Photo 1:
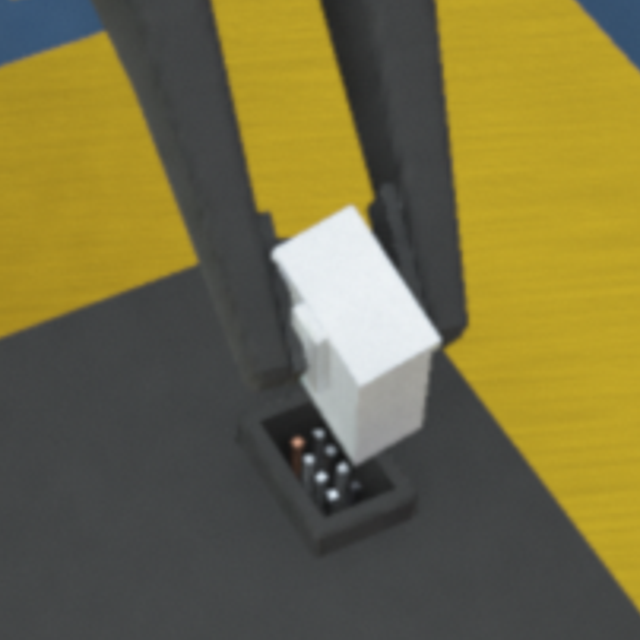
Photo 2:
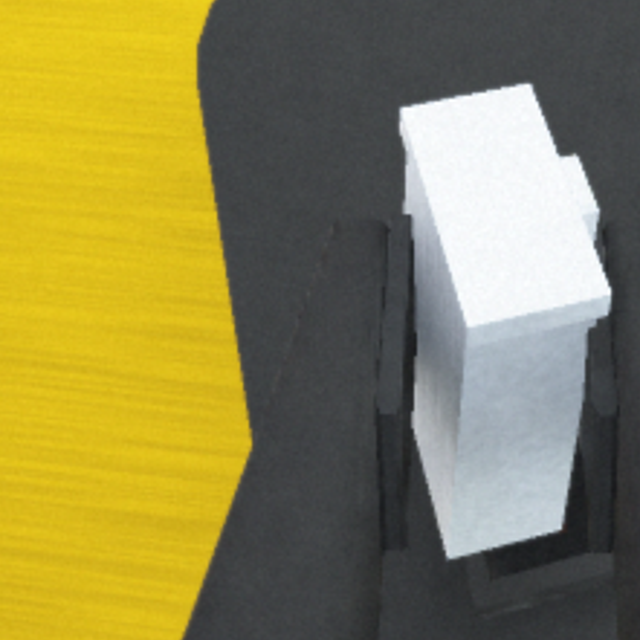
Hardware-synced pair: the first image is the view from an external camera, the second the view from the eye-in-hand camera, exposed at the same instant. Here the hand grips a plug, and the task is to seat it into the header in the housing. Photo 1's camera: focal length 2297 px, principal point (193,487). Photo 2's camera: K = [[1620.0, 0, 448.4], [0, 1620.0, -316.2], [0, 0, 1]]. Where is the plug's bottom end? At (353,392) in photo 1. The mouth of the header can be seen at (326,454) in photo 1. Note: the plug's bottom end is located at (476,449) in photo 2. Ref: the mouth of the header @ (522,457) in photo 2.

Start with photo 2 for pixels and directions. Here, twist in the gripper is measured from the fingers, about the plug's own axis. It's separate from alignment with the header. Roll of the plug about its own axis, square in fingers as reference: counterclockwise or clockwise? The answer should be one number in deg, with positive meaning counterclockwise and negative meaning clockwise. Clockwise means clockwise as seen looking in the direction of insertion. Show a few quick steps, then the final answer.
Across its bottom, its midline runs from (421,463) to (530,436)
Square in the fingers, that would run from (419,447) to (532,451)
So it's rolled about 16° counterclockwise
Final answer: 16
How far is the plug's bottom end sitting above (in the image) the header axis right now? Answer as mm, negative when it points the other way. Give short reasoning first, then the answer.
Bottom at (476,449), header at (522,457)
Gap along the axis ≈ 8.4 mm
Pushed straight in, it lands at (488,467)
Its miss has a component of 9.5 px down in the image
Scale that way ≈ 15.56 px/mm
Offset = 9.5 / 15.56 = 0.6 mm
Final answer: -0.6
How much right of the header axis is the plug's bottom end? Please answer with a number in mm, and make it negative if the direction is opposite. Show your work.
Bottom at (476,449), header at (522,457)
Gap along the axis ≈ 8.4 mm
Pushed straight in, it lands at (488,467)
Its miss has a component of 34.4 px left
Scale that way ≈ 14.1 px/mm
Offset = 34.4 / 14.1 = 2.4 mm
Final answer: -2.4
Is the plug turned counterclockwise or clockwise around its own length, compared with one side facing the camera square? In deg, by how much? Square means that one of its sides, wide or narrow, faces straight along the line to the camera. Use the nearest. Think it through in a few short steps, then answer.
Across its bottom, its midline runs from (421,463) to (530,436)
Square to the camera, that would run from (420,442) to (532,456)
So it's rolled about 22° counterclockwise
Final answer: Counterclockwise, 22 degrees
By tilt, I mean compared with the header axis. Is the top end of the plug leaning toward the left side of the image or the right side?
Right side
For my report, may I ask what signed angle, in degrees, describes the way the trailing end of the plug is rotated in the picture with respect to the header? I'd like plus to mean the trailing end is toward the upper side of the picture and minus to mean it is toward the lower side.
+20°
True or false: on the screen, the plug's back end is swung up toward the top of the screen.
True
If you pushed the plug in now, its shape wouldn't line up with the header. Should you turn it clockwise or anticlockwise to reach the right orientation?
Turn it clockwise.
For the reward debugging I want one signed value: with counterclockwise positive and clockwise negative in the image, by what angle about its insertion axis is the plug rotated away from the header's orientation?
3°
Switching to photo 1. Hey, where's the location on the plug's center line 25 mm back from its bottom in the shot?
(355,304)
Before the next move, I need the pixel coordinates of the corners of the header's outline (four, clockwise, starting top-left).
(258,421), (329,393), (396,488), (323,518)
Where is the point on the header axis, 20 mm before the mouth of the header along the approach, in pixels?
(337,323)
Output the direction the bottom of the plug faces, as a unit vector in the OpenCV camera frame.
[0.06, 0.27, 0.96]
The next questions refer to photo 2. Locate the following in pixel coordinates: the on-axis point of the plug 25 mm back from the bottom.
(498,222)
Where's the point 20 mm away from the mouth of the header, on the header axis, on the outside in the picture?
(497,408)
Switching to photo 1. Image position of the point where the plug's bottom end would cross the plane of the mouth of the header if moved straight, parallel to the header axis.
(348,445)
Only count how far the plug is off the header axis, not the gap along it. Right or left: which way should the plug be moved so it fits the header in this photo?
left
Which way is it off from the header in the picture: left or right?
Right
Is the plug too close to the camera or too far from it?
Too far
